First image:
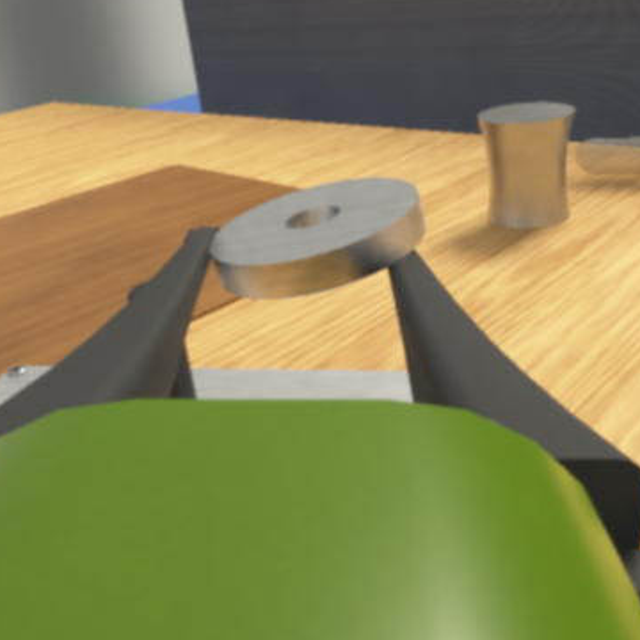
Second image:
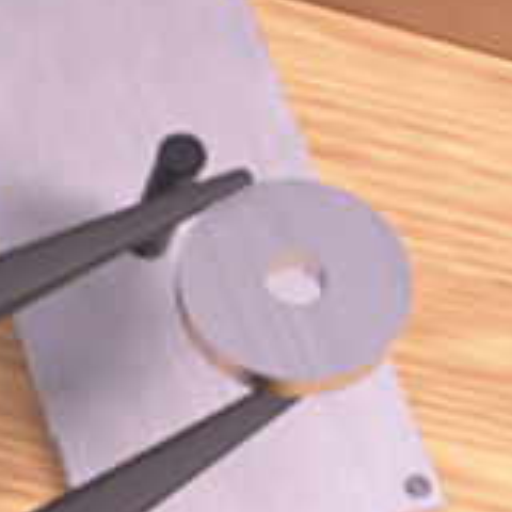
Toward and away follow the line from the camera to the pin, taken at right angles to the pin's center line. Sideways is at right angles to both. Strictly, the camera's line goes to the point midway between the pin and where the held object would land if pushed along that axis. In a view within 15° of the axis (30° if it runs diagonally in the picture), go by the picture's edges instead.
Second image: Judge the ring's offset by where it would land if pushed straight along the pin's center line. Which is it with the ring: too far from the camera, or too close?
Too close to the camera, 21 mm.
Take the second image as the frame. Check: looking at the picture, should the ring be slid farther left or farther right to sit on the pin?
Farther left
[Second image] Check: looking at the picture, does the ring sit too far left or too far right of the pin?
Too far right
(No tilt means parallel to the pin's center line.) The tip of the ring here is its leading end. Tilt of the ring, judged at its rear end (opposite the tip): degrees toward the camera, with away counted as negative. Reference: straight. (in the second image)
-4°
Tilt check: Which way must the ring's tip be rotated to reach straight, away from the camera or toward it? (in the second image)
The tip must be rotated 4° away from the camera.
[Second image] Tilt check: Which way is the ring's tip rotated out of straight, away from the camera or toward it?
The tip is rotated 4° toward the camera.
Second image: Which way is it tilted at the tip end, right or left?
right
